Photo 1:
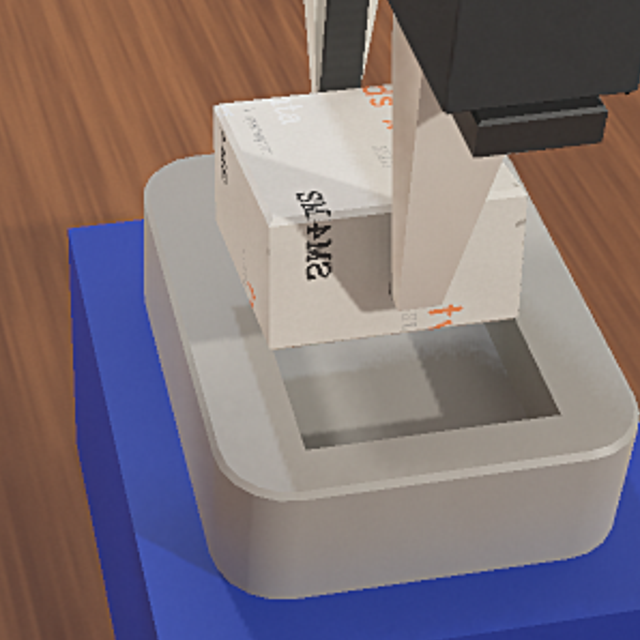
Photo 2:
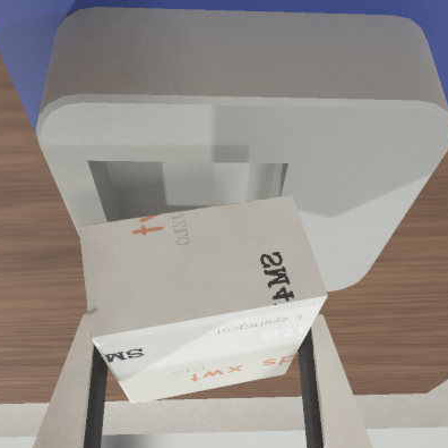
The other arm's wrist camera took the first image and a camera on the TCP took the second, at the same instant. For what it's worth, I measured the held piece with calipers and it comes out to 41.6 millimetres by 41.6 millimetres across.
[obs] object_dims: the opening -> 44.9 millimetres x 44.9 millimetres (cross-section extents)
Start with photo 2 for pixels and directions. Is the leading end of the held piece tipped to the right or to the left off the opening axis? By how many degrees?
11° left
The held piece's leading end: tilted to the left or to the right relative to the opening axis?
Left
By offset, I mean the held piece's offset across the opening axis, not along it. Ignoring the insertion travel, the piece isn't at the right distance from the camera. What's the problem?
It's too close to the camera.
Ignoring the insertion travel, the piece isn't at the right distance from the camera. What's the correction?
Move it farther from the camera.
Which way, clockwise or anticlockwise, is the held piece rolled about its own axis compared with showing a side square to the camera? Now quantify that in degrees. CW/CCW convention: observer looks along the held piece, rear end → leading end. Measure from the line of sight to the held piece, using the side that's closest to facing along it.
5° clockwise
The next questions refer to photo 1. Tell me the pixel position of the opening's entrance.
[396, 338]
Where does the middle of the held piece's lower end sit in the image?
[359, 270]
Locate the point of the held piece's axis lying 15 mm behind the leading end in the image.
[361, 194]
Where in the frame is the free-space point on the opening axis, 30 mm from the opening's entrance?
[412, 213]
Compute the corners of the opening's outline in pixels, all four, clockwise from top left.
[246, 269], [477, 239], [561, 415], [305, 450]
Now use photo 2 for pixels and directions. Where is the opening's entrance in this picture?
[191, 226]
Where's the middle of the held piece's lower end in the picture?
[191, 266]
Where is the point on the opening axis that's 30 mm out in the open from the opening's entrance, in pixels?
[190, 326]
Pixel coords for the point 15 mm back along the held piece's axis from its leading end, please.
[203, 322]
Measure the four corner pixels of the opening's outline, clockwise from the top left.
[87, 160], [288, 163], [263, 271], [123, 270]
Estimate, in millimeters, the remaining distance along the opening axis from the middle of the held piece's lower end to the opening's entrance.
18.1 mm
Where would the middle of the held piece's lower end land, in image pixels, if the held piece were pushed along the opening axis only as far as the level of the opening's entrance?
[191, 205]
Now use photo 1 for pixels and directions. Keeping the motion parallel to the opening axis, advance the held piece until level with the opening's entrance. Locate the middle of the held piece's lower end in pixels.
[351, 343]
